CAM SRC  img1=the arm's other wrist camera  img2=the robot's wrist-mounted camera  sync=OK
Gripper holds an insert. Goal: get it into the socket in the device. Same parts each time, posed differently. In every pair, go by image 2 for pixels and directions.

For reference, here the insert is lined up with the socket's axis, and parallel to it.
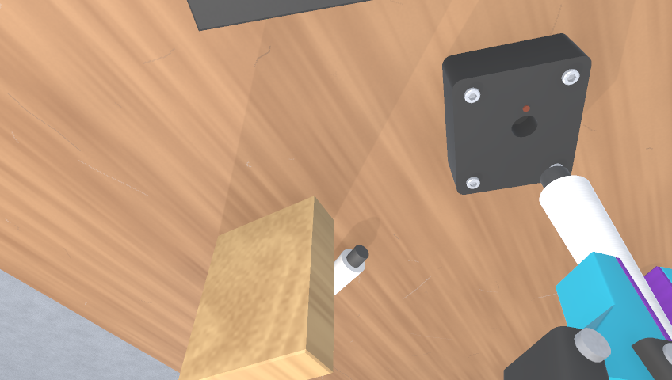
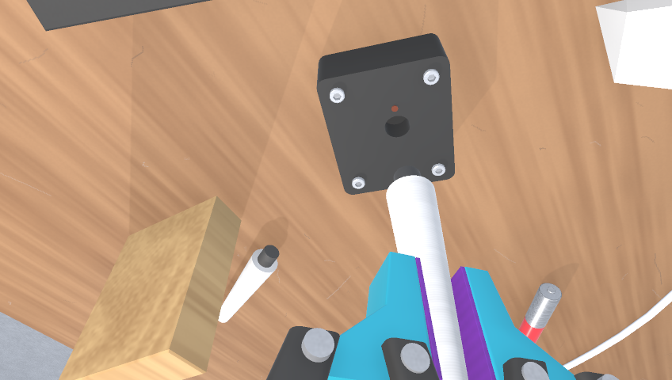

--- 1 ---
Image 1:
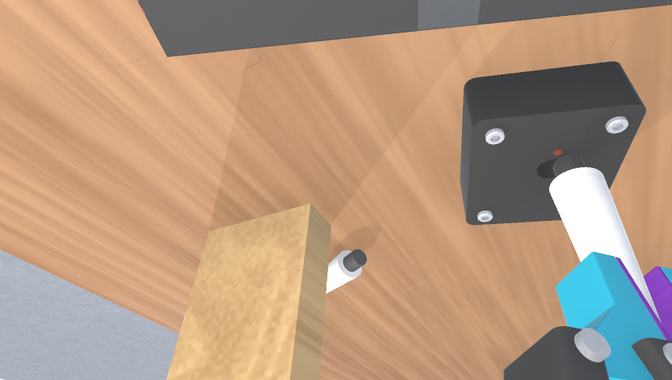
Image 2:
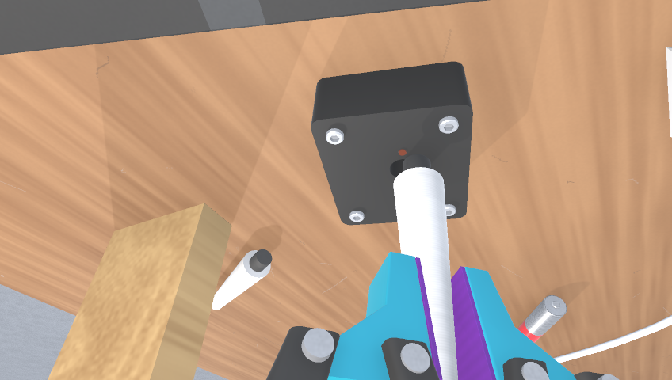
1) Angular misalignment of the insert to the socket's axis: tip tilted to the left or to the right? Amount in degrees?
1° left
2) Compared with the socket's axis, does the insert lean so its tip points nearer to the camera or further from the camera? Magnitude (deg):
3° further
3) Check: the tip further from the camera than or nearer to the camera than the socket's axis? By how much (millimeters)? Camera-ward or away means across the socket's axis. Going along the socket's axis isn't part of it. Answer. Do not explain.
2 mm nearer
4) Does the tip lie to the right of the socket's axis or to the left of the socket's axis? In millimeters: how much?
3 mm right
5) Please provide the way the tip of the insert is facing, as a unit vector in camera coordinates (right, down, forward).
[0.06, -0.75, 0.66]
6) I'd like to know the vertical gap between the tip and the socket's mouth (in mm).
0

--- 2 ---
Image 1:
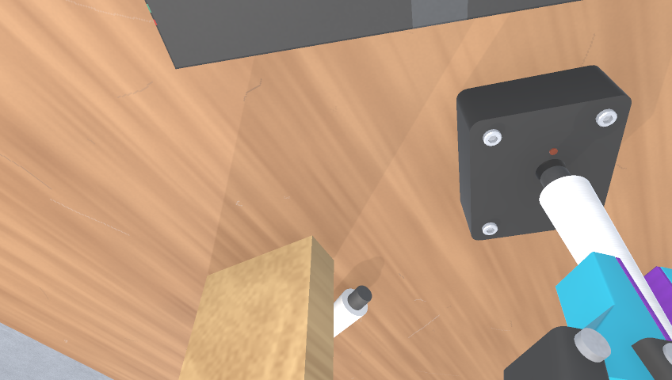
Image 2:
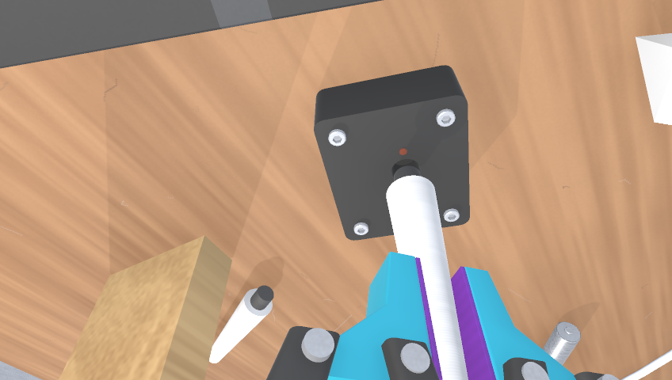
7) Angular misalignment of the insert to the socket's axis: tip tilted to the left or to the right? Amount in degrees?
0°
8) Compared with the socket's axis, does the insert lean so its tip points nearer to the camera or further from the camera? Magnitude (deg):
0°
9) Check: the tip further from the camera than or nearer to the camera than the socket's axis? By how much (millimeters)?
0 mm
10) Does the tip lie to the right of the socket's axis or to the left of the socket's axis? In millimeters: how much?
0 mm
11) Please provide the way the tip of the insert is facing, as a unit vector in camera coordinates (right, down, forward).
[0.00, -0.66, 0.75]
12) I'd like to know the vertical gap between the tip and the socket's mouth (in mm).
2
